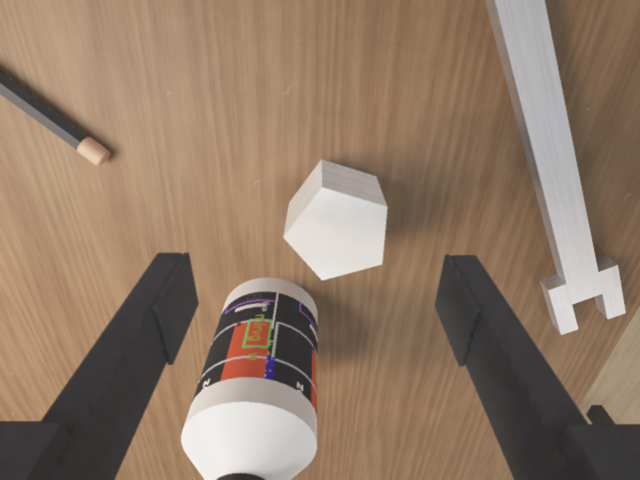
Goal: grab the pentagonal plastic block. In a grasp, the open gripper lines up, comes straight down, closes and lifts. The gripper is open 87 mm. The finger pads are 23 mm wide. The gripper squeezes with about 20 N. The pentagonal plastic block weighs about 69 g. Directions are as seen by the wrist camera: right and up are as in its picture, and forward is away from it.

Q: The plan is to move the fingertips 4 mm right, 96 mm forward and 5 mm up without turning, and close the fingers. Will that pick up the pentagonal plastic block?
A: No

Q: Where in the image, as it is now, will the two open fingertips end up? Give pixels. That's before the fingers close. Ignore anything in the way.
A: [254, 254] and [396, 255]
